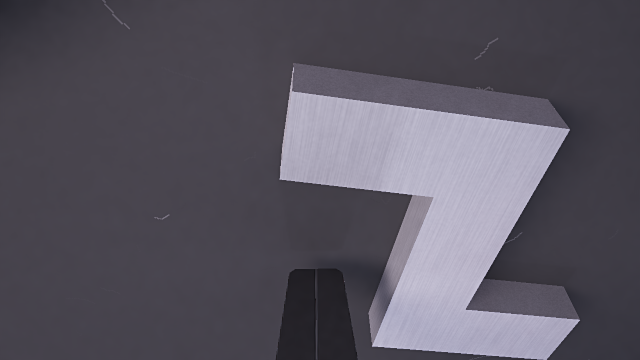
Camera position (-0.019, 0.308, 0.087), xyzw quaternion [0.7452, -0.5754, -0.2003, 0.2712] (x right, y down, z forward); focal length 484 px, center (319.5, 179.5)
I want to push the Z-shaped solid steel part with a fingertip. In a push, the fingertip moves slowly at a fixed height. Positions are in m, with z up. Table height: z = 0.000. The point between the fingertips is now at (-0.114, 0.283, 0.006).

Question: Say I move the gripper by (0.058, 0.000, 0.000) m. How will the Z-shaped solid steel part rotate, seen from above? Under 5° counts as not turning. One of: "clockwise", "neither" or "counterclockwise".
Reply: clockwise
